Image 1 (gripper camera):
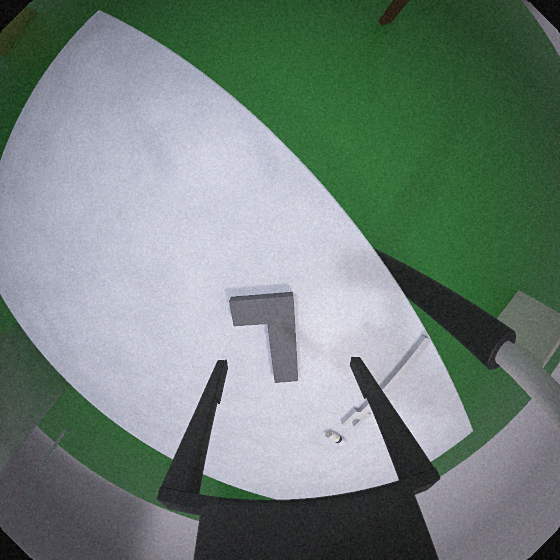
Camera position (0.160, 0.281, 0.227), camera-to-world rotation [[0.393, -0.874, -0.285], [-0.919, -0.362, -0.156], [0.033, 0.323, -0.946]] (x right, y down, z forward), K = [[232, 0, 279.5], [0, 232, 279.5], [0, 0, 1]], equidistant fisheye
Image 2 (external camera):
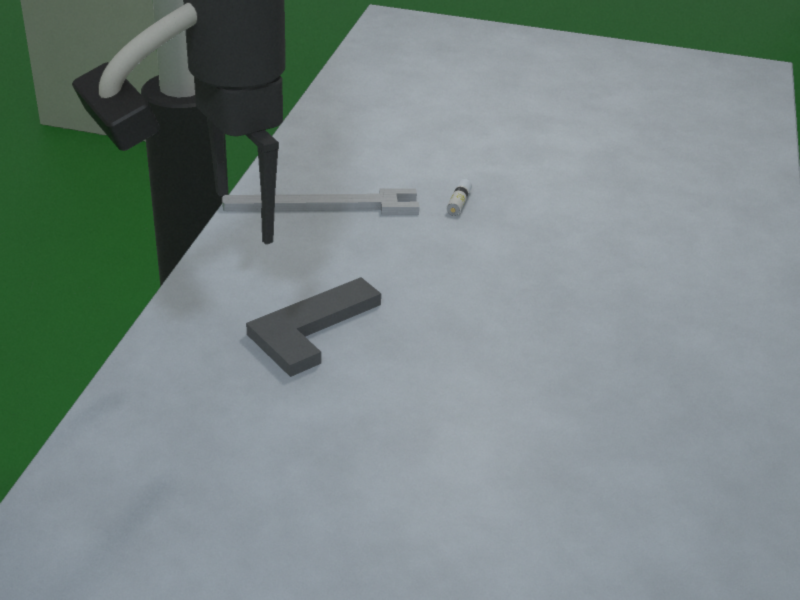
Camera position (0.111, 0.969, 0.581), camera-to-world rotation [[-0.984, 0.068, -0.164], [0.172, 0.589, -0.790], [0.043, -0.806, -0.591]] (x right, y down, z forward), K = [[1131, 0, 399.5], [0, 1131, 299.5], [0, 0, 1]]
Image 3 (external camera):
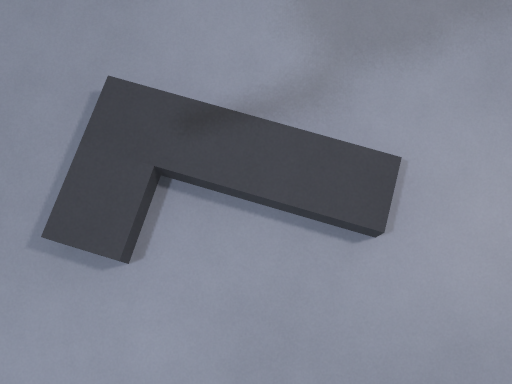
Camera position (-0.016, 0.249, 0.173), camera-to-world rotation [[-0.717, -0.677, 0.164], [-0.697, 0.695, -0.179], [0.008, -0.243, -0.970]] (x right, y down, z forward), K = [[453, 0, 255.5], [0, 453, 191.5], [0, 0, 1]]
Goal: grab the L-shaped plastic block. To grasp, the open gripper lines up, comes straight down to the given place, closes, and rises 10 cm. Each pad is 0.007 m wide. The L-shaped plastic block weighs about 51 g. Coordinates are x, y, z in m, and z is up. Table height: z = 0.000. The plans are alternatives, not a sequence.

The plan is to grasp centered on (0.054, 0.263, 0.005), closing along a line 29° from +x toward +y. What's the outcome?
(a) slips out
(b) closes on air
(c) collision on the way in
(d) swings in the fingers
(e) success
e

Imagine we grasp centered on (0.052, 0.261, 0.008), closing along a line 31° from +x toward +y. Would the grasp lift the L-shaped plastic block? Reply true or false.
true

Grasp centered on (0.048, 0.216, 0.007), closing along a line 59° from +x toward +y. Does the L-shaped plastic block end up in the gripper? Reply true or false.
false

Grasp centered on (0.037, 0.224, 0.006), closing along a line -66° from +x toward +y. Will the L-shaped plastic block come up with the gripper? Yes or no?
Yes

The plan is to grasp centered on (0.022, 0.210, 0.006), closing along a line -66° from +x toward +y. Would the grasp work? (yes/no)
yes

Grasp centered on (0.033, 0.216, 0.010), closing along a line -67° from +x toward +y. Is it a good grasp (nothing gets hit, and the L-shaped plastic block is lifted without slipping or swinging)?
Yes

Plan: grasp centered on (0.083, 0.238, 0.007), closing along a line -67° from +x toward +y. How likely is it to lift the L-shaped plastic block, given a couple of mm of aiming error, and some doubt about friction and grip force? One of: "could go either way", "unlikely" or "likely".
unlikely

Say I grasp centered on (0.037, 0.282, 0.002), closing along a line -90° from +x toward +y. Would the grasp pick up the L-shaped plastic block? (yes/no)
no

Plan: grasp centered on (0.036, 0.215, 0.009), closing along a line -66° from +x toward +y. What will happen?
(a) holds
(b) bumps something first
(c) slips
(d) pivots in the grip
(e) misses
a
